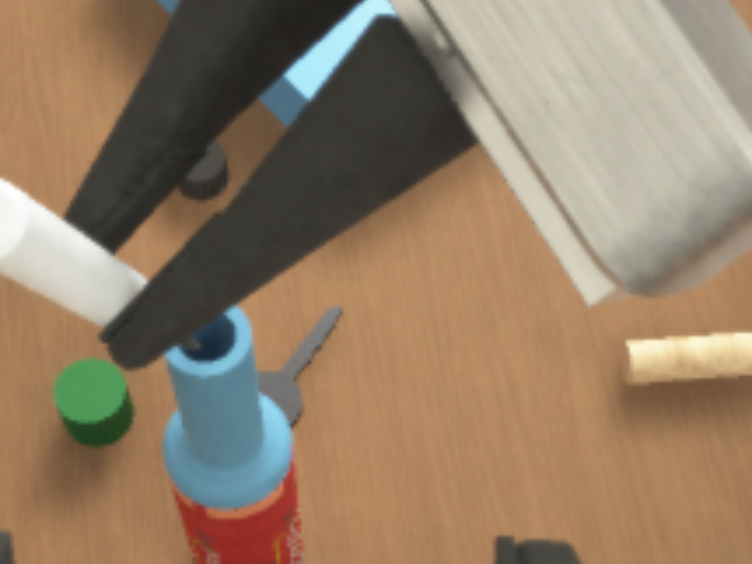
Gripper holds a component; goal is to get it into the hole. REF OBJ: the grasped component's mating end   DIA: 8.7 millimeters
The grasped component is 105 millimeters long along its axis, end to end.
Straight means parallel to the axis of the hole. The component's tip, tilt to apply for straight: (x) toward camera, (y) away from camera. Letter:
x
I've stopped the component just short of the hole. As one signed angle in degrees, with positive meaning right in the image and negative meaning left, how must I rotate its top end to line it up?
14°
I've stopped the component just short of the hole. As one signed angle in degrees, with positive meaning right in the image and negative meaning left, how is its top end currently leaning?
-14°
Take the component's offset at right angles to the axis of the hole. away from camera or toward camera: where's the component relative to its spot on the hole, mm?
toward camera, 3.2 mm
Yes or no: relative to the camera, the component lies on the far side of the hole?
No
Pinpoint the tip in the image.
(196, 346)
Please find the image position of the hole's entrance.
(206, 335)
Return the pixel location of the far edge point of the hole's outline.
(200, 309)
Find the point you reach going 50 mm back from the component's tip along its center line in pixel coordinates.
(117, 298)
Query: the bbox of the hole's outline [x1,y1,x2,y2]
[175, 309, 236, 362]
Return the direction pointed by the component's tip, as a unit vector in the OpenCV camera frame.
[0.18, 0.08, 0.98]
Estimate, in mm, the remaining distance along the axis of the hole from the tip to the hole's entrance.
1.8 mm
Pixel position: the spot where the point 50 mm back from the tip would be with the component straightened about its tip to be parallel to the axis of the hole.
(168, 213)
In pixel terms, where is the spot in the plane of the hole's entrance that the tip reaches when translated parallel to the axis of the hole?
(197, 350)
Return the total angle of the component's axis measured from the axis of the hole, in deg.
21°
